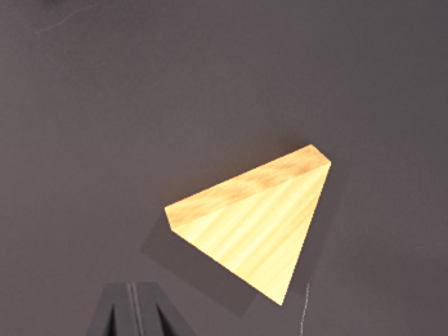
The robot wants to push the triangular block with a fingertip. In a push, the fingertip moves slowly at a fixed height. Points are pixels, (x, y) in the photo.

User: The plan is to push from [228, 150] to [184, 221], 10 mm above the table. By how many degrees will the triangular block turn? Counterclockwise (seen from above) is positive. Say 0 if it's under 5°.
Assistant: 23

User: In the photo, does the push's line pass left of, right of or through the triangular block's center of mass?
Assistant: Left of it

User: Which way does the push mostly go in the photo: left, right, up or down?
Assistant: down
